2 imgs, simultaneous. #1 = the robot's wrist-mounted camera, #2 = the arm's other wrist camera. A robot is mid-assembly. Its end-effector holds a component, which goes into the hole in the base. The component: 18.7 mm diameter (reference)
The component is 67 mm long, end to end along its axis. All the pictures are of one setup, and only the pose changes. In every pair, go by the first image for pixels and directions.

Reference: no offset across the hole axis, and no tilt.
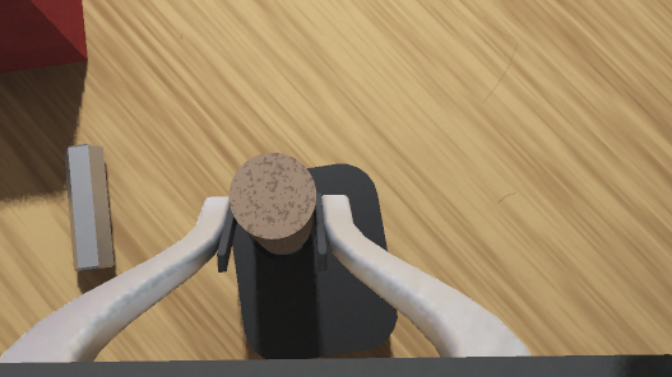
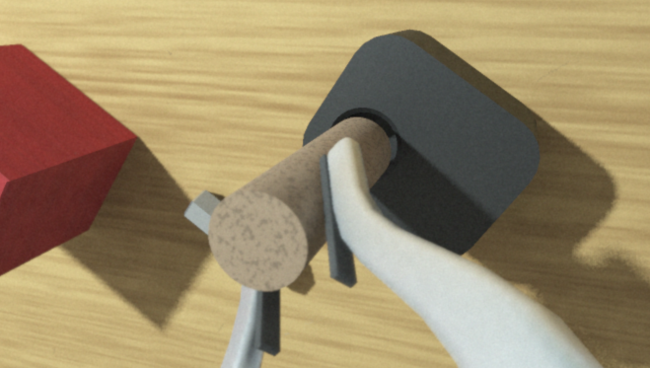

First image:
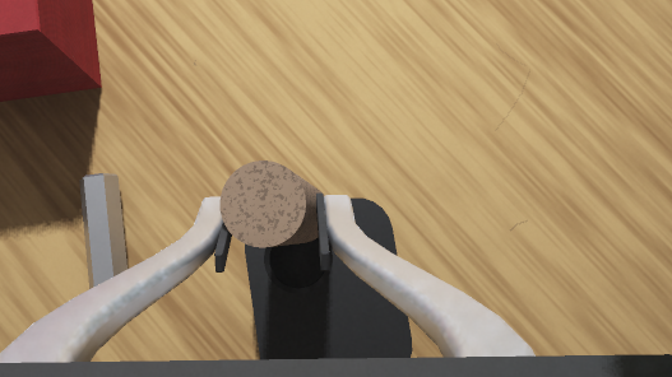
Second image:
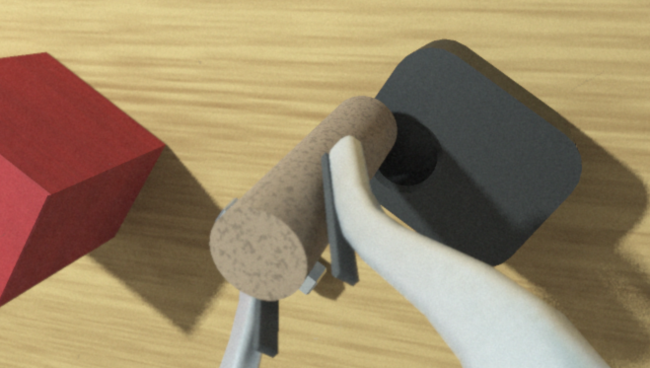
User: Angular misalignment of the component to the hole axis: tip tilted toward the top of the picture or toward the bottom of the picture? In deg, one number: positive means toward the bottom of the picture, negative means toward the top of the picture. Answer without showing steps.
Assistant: -3.0
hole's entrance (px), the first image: (298,258)
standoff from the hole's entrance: 9.8 mm

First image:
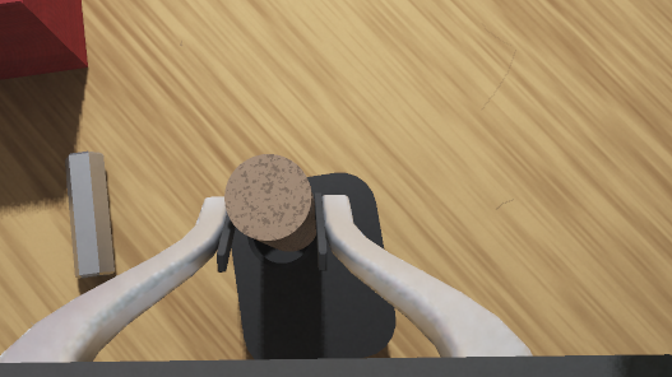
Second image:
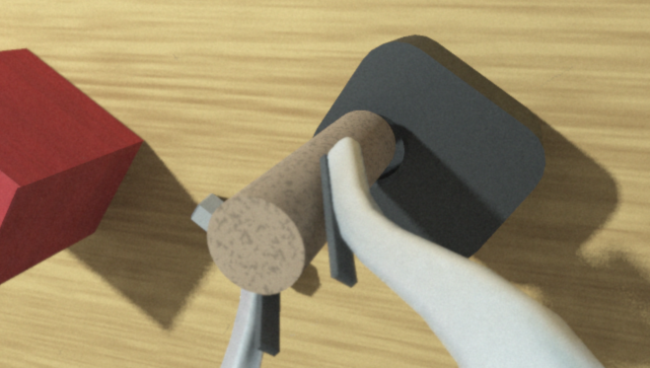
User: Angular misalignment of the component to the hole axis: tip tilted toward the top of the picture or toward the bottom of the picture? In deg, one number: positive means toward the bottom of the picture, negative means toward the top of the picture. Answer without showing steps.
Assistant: -0.2
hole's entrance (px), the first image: (281,233)
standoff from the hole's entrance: 8.0 mm
